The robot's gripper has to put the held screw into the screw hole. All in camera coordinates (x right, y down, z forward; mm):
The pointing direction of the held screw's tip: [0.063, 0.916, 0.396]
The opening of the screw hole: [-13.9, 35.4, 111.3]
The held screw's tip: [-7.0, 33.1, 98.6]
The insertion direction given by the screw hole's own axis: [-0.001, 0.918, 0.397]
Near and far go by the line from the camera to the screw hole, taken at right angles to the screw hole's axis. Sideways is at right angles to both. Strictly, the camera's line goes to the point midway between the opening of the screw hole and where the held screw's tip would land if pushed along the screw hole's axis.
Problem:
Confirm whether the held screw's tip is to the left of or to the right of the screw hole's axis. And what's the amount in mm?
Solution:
Right, 5.5 mm

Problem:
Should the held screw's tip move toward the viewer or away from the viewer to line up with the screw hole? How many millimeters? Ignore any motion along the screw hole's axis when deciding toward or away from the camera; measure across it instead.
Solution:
Away, 11.4 mm

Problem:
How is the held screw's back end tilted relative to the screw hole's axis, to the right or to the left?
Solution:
Left
